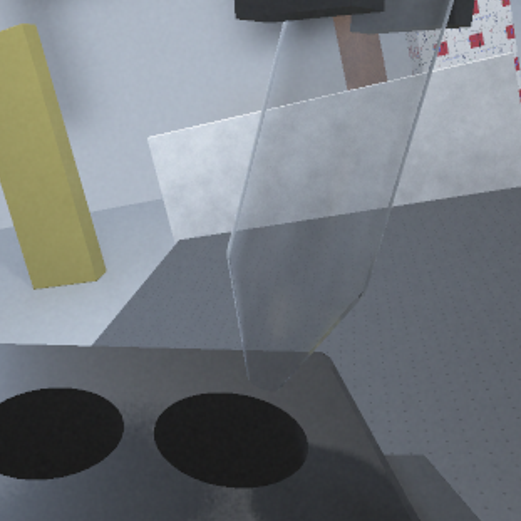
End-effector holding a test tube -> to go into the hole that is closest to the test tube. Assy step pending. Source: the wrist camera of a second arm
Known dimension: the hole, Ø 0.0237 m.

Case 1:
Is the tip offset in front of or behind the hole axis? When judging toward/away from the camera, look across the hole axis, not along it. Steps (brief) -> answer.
Tip at [264, 381], hole at [229, 434]
Gap along the axis ≈ 8.3 mm
Pushed straight in, it lands at [261, 429]
Its miss has a component of 8.5 px away from the viewer
Scale that way ≈ 3.86 px/mm
Offset = 8.5 / 3.86 = 2.2 mm
Answer: behind

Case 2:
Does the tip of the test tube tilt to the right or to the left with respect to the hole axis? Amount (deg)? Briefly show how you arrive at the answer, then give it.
Tip at [264, 381]
50 mm back along its center line: [352, 57]
If it were straight, that would be at [280, 49]
The difference has a component of 74.2 px to the right
At about 7.53 px/mm, that's 74.2 / 7.53 = 9.9 mm
Its rear end leans asin(9.9 / 50) = 11° that way, so its tip points to the left
Answer: left, 11 degrees

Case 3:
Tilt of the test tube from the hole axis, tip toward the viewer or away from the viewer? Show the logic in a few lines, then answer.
If it were straight, the test tube would be seen about 61° from end-on
It's seen about 64° from end-on
Its rear end leans 64 - 61 = 3° away from the viewer, so its tip points toward the viewer
Answer: toward

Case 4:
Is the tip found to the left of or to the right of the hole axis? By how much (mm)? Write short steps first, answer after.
Tip at [264, 381], hole at [229, 434]
Gap along the axis ≈ 8.3 mm
Pushed straight in, it lands at [261, 429]
Its miss has a component of 32.0 px to the right
Scale that way ≈ 6.53 px/mm
Offset = 32.0 / 6.53 = 4.9 mm
Answer: right, 4.9 mm
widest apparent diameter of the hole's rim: 155 px
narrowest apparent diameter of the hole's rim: 94 px
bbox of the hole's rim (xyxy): [154, 392, 308, 488]
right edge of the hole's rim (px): [308, 443]
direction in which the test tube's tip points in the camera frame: [-0.20, 0.96, 0.19]
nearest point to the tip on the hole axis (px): [231, 385]
